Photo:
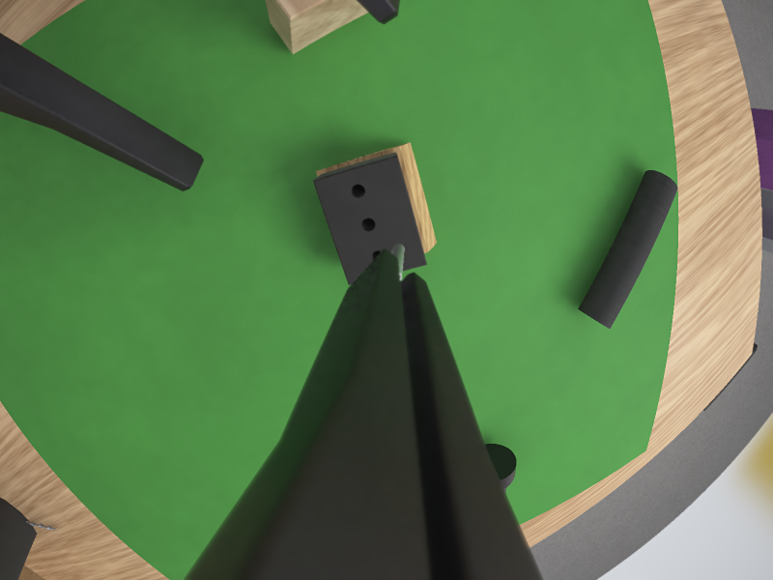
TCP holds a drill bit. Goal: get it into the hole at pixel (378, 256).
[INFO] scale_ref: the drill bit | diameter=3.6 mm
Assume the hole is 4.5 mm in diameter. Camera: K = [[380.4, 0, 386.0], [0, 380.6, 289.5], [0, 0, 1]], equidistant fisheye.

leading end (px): (398, 248)
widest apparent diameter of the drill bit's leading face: 12 px
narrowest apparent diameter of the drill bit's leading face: 11 px
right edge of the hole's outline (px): (385, 256)
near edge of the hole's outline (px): (378, 250)
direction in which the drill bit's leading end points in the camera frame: [0.07, -0.36, 0.93]
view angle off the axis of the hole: 19.4 deg
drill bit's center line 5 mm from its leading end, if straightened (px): (399, 254)
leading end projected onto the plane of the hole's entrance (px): (397, 238)

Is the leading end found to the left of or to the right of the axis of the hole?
right

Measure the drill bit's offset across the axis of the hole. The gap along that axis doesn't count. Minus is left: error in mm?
6 mm

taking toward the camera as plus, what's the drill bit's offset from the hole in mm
+6 mm
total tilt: 5.0 deg
